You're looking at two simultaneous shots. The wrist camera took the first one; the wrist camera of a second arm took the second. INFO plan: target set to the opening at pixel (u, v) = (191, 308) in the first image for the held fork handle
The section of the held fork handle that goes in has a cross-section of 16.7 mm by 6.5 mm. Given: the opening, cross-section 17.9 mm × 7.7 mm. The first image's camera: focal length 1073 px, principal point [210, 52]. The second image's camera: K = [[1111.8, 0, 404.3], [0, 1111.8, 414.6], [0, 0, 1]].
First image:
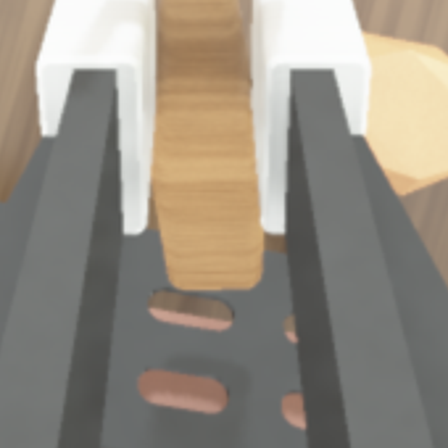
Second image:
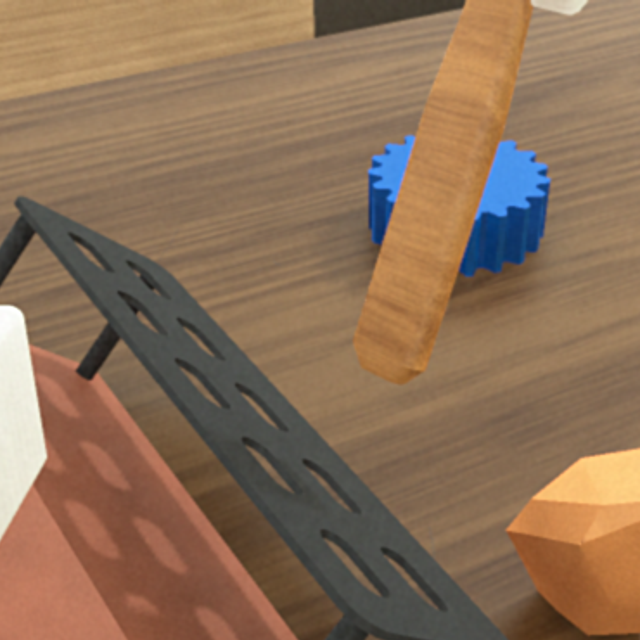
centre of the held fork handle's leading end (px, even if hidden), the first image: [215, 278]
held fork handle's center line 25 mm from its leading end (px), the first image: [212, 229]
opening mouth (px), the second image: [331, 486]
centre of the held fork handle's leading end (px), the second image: [382, 375]
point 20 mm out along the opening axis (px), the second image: [391, 405]
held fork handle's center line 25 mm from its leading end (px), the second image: [423, 246]
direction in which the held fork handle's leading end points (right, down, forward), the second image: [-0.30, 0.93, 0.22]
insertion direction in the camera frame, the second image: [-0.59, 0.79, 0.17]
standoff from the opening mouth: 24 mm
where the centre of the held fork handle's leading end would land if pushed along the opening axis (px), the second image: [306, 477]
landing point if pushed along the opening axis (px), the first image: [188, 342]

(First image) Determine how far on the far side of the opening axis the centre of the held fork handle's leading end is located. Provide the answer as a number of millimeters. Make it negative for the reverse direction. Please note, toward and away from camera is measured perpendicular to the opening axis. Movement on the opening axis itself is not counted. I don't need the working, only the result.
-7

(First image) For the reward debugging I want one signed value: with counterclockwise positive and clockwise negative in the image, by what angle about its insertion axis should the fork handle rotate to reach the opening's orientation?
-6°

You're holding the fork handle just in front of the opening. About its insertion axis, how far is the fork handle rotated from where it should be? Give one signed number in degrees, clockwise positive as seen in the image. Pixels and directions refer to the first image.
-6°

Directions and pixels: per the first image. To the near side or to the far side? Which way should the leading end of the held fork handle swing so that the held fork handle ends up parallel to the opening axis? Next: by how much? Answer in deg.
near side, 17°

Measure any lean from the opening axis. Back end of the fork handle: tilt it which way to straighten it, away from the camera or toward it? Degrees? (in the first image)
Away from the camera, 17°

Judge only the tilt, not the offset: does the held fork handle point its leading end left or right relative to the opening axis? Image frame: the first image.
right

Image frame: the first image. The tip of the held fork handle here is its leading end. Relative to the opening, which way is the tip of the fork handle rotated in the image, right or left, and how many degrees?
Right, 8 degrees

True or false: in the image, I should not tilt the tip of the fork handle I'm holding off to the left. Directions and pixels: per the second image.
False
